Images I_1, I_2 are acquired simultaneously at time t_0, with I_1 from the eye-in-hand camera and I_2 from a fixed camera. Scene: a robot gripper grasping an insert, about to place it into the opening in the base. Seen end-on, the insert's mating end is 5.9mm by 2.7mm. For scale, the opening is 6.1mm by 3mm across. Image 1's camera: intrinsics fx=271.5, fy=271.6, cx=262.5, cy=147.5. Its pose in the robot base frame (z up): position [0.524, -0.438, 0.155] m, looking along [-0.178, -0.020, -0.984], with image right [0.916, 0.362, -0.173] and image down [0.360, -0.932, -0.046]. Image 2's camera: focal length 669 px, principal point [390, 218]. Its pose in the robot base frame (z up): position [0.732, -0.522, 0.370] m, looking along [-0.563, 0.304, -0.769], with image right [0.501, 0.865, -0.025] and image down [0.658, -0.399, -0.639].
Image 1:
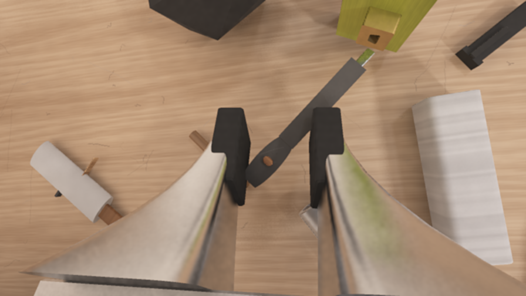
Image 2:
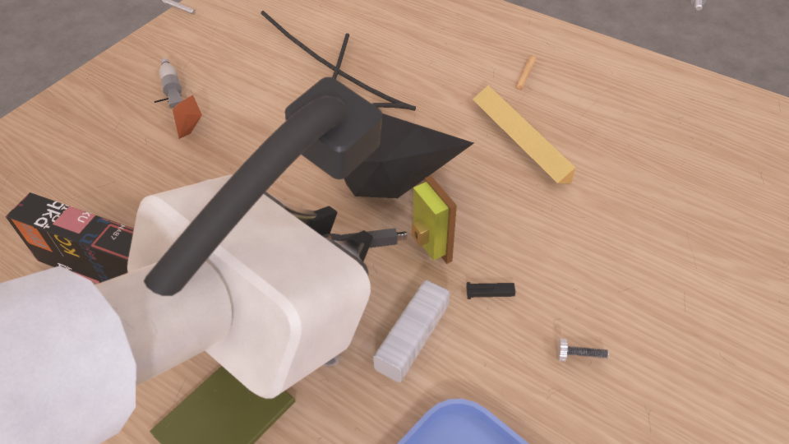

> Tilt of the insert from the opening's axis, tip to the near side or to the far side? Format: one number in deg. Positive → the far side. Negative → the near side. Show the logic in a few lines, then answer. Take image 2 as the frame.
Tip at [406, 235]
10 mm back along its center line: [389, 237]
If it were straight, that would be at [391, 242]
The difference has a component of 1.0 px to the far side
At about 0.52 px/mm, that's 1.0 / 0.52 = 1.9 mm
Its rear end leans asin(1.9 / 10) = 11° that way, so its tip points to the near side
So: -11
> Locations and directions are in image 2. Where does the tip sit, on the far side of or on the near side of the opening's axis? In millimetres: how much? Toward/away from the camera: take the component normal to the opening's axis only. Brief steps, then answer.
Image 2: tip at [406, 235], opening at [416, 234]
Image 1: tip at [369, 53], opening at [373, 38]
Let g be the gap along the axis, d the offset away from image 2's camera, and s the offset downward in image 2
s ≈ -2.3 mm
In image 2 it looks 4.9 mm out along the axis: 0.94 g + 0.33 d = 4.9
In image 1 it looks 0.4 mm across the axis (right is positive): -0.6 d + 0.8 s = 0.4
Solving: g = 6.5 mm, d = -3.7 mm
So: near side, 3.7 mm
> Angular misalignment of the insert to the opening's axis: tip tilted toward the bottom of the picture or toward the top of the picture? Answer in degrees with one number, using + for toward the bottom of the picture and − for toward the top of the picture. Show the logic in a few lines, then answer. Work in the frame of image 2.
Tip at [406, 235]
10 mm back along its center line: [389, 237]
If it were straight, that would be at [391, 242]
The difference has a component of 5.6 px toward the top of the picture
At about 1.77 px/mm, that's 5.6 / 1.77 = 3.2 mm
Its rear end leans asin(3.2 / 10) = 19° that way, so its tip points toward the bottom of the picture
So: +19
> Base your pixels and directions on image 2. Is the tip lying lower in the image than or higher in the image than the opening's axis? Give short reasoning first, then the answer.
Tip at [406, 235], opening at [416, 234]
Gap along the axis ≈ 6.5 mm
Pushed straight in, it lands at [416, 230]
Its miss has a component of 4.0 px toward the top of the picture
Scale that way ≈ 1.75 px/mm
Offset = 4.0 / 1.75 = 2.3 mm
So: higher
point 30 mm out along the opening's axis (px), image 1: [337, 128]
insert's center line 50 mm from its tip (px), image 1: [255, 175]
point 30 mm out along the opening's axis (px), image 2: [370, 256]
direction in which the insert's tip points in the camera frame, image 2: [0.99, -0.12, 0.09]
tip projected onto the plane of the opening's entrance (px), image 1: [377, 32]
